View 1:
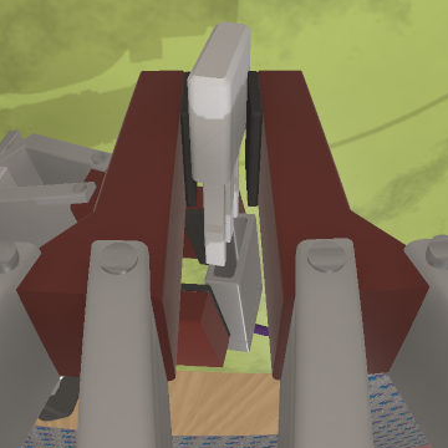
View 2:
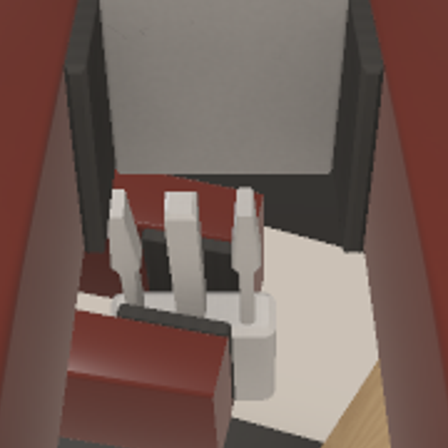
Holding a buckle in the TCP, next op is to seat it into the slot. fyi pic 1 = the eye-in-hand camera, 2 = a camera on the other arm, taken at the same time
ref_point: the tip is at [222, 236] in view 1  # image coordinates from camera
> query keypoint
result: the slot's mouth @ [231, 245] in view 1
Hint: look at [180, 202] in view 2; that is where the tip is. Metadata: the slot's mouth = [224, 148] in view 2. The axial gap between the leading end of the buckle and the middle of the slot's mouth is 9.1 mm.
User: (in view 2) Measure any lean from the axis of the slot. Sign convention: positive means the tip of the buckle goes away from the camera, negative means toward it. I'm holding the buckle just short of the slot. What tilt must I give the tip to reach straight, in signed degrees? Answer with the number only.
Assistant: 5.7
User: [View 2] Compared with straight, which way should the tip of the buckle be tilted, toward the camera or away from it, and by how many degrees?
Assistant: Away from the camera, 5.7°
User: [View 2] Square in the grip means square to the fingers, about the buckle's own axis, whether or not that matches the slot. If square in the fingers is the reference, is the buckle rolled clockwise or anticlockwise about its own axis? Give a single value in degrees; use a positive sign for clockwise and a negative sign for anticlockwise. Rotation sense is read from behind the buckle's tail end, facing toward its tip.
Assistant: 11.9
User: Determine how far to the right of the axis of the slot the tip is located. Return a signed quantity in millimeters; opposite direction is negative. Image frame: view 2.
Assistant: -5
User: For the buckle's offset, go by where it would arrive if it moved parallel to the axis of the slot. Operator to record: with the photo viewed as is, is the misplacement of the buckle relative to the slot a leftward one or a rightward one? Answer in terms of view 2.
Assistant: Leftward
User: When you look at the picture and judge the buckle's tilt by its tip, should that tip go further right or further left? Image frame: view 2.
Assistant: The tip should go further right.
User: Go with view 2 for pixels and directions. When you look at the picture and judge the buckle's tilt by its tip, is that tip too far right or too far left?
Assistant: The tip is too far left.
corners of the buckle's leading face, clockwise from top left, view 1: [221, 209], [238, 212], [224, 266], [205, 263]
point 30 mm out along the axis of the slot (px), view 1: [217, 151]
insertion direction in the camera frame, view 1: [0.09, 0.80, 0.59]
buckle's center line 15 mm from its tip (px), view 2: [187, 271]
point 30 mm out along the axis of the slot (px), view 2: [224, 308]
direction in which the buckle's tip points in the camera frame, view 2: [-0.03, -0.64, -0.77]
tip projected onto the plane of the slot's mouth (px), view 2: [177, 148]
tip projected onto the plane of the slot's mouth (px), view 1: [227, 261]
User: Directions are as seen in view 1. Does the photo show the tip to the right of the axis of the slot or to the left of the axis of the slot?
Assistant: left
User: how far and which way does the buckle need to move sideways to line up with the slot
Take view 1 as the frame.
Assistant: 2 mm right
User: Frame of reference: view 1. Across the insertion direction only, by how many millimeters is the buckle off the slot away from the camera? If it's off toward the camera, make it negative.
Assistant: -5 mm
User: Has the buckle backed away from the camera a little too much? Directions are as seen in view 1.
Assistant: No
